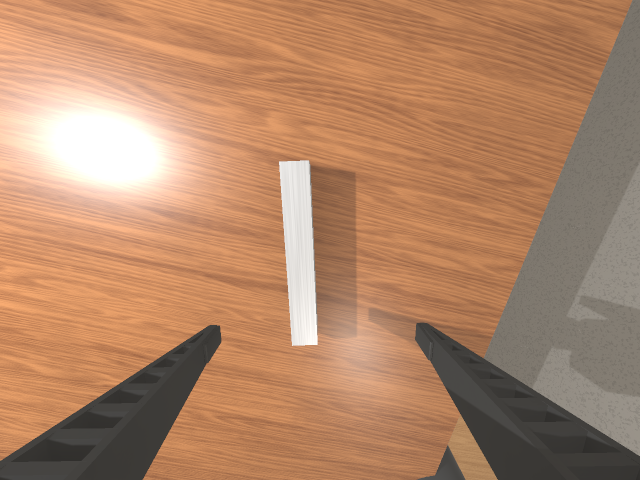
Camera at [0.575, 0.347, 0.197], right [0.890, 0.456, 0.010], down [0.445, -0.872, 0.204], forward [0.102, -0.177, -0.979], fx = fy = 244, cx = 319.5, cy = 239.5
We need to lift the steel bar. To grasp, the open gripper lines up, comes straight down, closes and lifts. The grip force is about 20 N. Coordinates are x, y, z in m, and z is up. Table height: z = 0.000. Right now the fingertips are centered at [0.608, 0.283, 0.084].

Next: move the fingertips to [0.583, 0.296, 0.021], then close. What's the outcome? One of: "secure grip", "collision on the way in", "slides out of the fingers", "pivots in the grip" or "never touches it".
secure grip

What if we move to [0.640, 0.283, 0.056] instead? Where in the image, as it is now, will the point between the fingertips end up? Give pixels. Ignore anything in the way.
[362, 327]

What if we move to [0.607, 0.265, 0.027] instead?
[306, 307]

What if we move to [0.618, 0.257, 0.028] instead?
[314, 322]

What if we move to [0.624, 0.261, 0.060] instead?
[324, 348]

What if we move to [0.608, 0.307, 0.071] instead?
[337, 284]

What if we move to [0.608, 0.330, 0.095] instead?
[367, 260]
